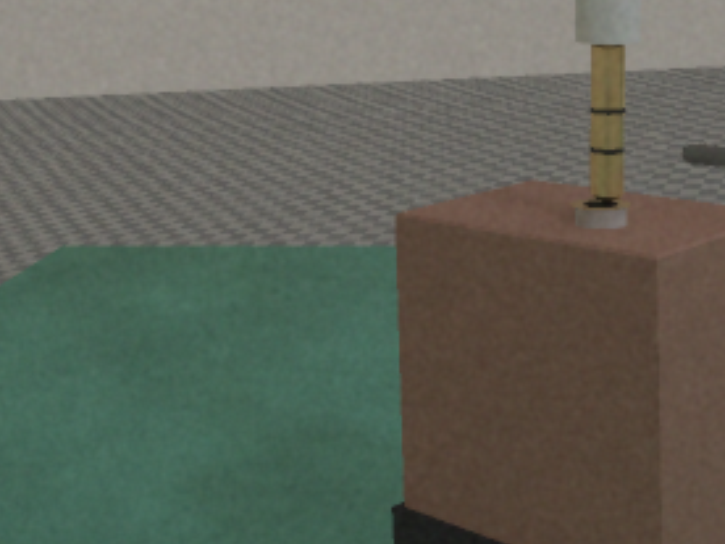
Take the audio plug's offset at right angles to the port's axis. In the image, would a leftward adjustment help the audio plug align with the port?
Yes

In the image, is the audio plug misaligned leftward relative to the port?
No
